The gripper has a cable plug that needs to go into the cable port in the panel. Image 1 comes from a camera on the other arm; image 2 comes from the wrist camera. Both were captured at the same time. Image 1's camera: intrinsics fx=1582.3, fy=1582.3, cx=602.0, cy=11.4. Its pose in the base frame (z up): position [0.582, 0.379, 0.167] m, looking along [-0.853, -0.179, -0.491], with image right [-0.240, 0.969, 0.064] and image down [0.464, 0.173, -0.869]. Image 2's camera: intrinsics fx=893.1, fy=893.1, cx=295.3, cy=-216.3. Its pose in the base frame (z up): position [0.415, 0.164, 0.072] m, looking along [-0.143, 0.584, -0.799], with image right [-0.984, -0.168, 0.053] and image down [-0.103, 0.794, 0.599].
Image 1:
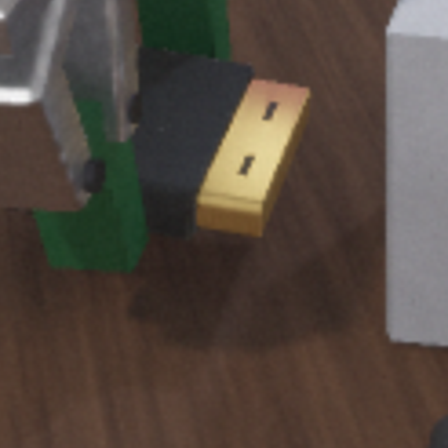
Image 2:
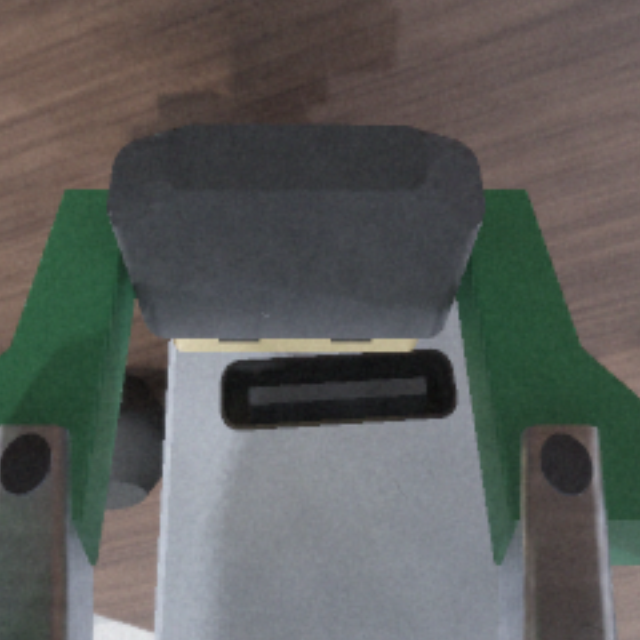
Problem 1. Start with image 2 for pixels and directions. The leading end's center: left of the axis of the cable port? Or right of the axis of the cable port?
left
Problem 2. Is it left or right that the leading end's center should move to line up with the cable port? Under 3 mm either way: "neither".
right
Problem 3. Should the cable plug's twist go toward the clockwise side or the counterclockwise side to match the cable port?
counterclockwise
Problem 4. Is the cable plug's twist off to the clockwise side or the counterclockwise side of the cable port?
clockwise
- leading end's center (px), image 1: (286, 159)
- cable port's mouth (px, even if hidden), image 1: (414, 142)
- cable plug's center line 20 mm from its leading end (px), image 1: (162, 137)
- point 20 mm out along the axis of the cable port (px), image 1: (291, 131)
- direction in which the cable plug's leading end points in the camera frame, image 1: [0.98, 0.17, 0.02]
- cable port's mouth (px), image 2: (338, 388)
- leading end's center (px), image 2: (295, 322)
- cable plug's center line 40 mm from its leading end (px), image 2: (296, 192)
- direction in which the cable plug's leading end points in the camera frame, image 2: [0.00, 0.74, 0.67]
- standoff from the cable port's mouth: 19 mm
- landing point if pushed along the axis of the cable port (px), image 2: (295, 380)
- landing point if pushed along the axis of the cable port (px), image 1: (407, 171)
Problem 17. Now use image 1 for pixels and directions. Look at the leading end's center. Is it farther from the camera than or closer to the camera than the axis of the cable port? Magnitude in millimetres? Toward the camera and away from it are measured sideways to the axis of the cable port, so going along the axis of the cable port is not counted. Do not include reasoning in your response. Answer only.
closer, 4 mm
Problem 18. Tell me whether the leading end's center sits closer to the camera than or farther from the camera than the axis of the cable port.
closer
